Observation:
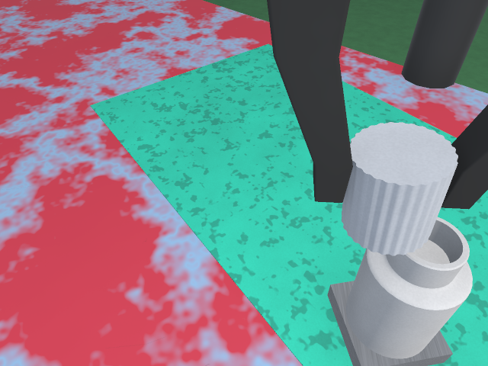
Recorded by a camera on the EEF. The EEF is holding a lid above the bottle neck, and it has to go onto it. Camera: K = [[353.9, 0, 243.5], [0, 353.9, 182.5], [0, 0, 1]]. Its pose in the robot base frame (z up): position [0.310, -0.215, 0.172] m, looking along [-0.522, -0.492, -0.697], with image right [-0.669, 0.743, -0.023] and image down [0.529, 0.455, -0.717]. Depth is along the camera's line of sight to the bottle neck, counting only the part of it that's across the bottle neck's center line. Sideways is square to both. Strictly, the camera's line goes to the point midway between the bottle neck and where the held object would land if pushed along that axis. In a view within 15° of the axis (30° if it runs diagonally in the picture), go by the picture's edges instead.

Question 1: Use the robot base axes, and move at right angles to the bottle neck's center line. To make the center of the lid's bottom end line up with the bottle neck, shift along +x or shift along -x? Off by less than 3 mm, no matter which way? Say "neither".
-x
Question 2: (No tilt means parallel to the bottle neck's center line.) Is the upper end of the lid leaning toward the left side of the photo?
Yes
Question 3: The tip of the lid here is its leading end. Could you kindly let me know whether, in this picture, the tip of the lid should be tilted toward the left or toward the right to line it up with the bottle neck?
The tip should be tilted toward the left.
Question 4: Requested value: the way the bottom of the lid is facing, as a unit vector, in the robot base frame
[-0.05, 0.08, -1.00]
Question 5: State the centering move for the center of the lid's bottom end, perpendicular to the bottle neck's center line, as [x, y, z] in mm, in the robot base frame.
[-10.3, 15.0, 0.0]
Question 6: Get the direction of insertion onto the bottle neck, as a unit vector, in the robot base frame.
[0.00, 0.00, -1.00]
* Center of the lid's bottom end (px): (384, 220)
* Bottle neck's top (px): (431, 239)
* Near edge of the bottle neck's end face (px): (421, 263)
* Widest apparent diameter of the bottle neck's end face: 77 px
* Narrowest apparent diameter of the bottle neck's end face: 49 px
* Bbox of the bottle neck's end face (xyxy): [395, 213, 468, 268]
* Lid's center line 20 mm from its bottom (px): (394, 178)
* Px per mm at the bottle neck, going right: 3.2
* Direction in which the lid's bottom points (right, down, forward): [0.12, 0.72, 0.68]
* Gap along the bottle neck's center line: 8.0 mm
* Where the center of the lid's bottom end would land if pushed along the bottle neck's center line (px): (379, 234)
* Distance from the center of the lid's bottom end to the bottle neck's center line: 18.2 mm
